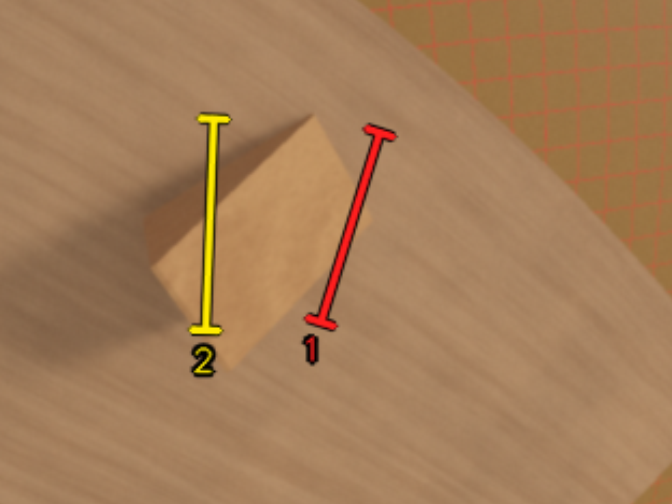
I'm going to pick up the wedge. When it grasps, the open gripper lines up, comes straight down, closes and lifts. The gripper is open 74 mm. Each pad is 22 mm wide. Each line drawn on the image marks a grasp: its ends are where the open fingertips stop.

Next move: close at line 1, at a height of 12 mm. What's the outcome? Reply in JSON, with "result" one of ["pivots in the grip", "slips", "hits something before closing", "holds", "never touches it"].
{"result": "slips"}
